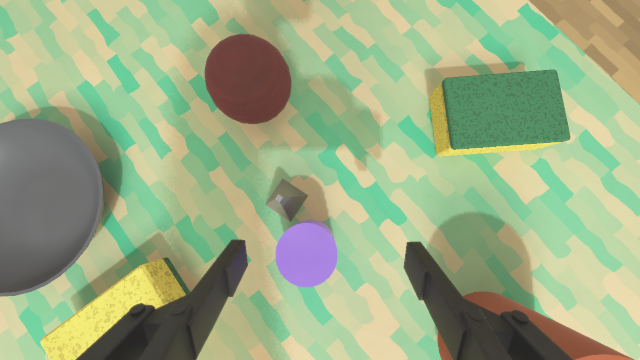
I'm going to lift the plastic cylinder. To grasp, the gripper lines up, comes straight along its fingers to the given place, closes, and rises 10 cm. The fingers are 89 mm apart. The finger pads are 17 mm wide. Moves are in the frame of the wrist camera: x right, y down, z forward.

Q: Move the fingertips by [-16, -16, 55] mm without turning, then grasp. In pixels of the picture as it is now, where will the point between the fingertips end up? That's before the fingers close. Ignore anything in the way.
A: [303, 212]

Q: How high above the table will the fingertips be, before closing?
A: 40 mm

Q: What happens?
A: A finger catches its edge, and pushes it aside.
